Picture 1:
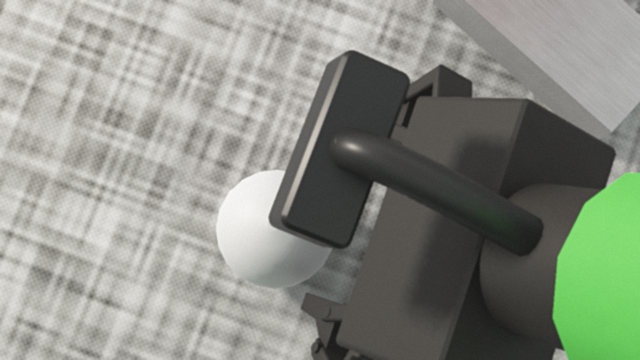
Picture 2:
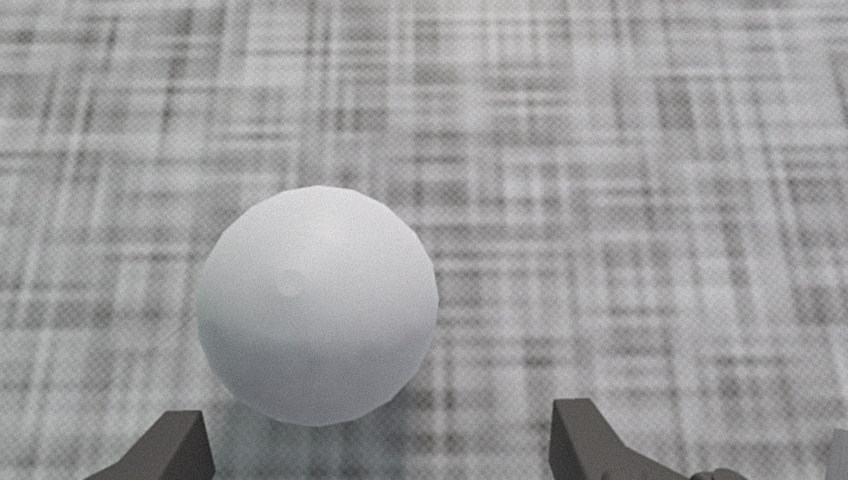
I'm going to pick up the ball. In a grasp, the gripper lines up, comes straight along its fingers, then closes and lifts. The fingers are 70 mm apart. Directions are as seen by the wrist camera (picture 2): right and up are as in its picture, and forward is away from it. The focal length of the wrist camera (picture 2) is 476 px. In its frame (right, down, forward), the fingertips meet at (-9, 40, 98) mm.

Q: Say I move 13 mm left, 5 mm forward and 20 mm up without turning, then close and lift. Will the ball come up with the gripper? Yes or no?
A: Yes
